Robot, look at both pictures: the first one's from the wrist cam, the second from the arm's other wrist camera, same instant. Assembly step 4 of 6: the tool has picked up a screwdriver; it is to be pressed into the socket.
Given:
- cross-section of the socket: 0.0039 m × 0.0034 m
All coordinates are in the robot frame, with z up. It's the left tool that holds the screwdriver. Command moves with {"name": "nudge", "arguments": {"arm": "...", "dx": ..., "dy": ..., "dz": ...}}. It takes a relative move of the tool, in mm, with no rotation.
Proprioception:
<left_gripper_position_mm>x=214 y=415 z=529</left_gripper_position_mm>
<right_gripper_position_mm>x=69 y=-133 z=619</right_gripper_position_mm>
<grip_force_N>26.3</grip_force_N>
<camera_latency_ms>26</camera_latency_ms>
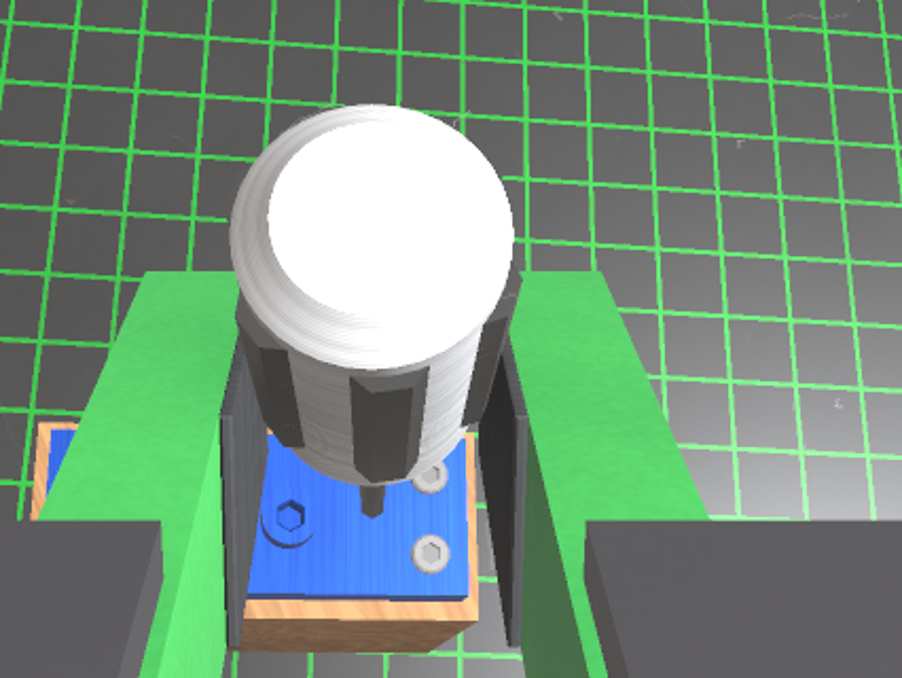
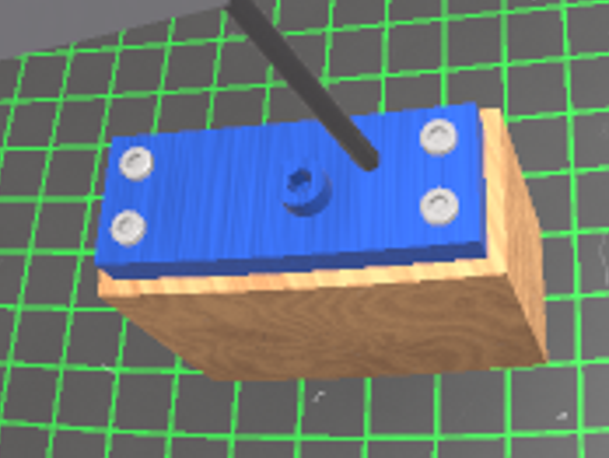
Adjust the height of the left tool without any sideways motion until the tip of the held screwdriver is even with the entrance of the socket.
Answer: {"name": "nudge", "arguments": {"arm": "left", "dx": 0, "dy": 0, "dz": -2}}
